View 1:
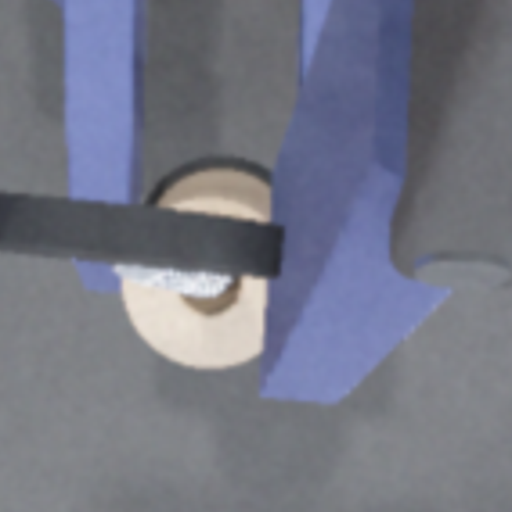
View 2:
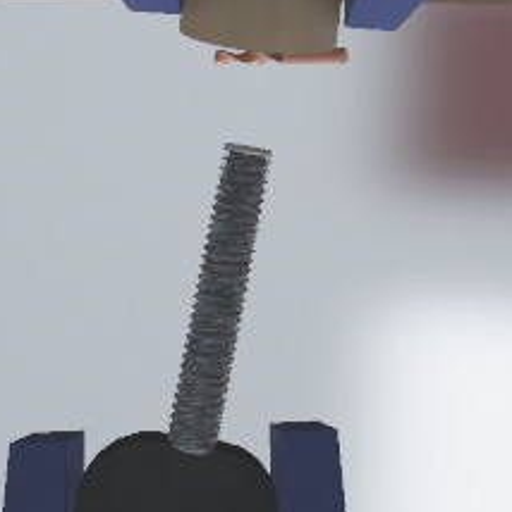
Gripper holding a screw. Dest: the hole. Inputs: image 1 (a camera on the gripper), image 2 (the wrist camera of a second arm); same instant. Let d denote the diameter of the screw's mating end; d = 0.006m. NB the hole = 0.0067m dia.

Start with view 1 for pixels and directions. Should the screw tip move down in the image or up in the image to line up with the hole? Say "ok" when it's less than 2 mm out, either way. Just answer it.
Down
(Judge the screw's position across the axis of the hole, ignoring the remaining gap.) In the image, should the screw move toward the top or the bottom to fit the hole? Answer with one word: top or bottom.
bottom
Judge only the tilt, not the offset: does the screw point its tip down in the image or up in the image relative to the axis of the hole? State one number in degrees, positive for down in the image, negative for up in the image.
13
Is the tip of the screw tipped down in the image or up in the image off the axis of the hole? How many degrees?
13 degrees down
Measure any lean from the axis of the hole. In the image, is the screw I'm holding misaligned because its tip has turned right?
Yes
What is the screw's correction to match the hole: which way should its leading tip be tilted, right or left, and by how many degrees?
Left, 5 degrees
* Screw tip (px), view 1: (206, 266)
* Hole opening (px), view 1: (209, 284)
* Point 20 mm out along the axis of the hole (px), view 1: (196, 325)
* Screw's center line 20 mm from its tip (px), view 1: (172, 254)
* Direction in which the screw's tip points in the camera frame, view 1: [0.15, -0.05, 0.99]
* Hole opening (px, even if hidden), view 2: (258, 36)
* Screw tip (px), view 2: (249, 147)
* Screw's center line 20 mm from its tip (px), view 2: (215, 322)
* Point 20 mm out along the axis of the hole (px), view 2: (240, 201)
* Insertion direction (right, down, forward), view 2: [0.11, -0.98, -0.19]
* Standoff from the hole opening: 12.0 mm
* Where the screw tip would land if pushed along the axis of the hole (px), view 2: (260, 43)
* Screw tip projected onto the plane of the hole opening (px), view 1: (212, 245)
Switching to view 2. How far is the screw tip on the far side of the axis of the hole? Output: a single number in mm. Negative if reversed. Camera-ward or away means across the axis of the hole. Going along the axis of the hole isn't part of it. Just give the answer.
-4.1
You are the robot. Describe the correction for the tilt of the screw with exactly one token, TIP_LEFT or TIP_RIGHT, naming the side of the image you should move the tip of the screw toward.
TIP_LEFT
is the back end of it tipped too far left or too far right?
left
